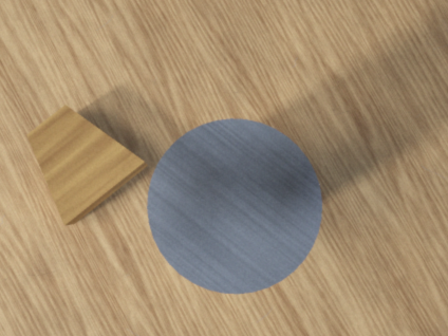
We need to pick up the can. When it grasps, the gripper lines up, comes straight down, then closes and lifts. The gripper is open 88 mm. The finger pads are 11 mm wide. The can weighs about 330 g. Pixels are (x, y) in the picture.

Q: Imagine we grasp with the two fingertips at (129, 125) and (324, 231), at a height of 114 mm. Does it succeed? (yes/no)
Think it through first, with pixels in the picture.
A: Way in: clear.
The fingers overlap it by 8 mm from their tips.
Width at the pads: 66 mm
Once gripped, the pads press on it about 5° from head-on.
Weight: about 330 g
Center of mass: (220, 205), 8 mm horizontally from the middle of where it's gripped
The pads can hold that.
Answer: yes
